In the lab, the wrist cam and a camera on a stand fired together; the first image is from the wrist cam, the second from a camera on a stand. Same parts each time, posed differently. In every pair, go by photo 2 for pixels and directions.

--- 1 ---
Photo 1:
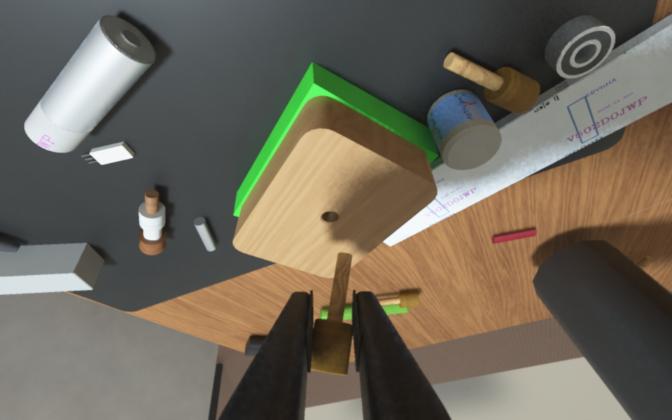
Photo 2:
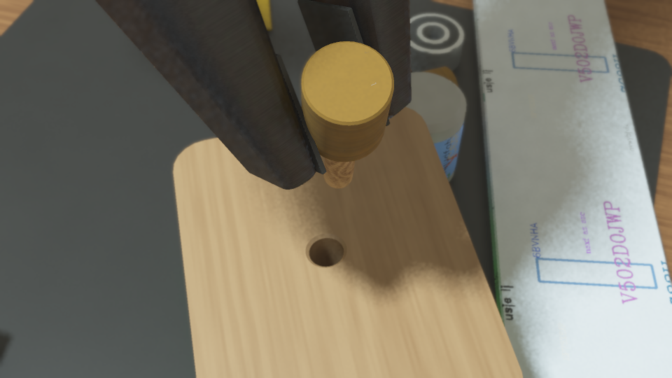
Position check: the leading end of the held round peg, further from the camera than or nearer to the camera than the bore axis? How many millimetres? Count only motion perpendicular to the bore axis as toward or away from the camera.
Further, 5.1 mm
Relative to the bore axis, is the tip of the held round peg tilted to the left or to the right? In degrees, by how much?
Left, 3.4°

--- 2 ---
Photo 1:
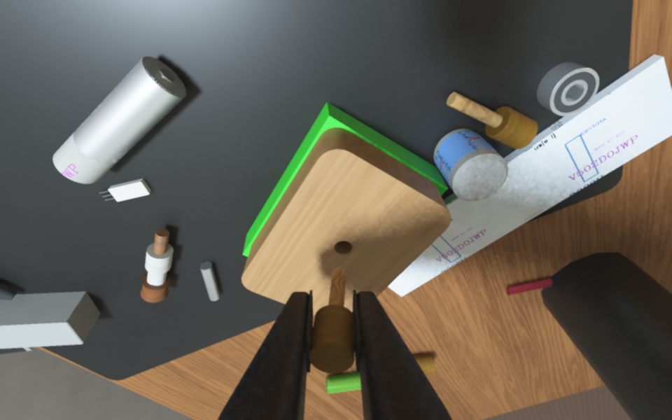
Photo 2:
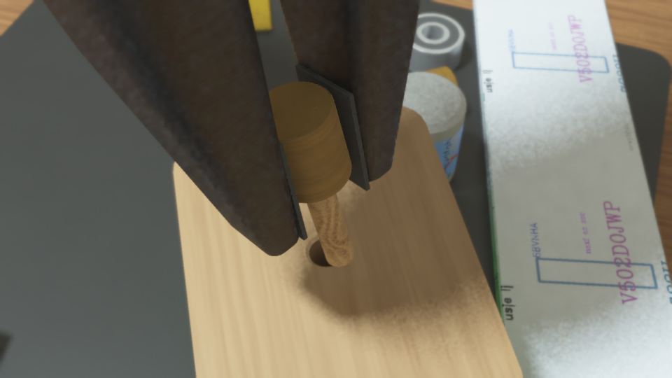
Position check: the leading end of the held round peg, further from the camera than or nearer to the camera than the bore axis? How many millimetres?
Nearer, 7.6 mm
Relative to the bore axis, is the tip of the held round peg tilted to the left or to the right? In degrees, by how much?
Right, 7.8°
